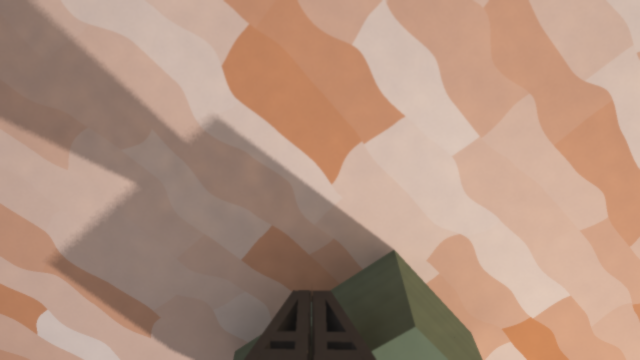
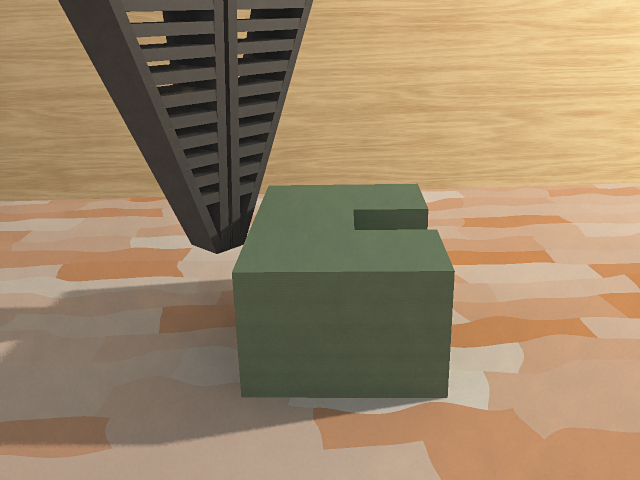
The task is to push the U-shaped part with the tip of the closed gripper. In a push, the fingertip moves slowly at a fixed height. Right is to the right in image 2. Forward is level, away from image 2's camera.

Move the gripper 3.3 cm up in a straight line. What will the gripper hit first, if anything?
Nothing
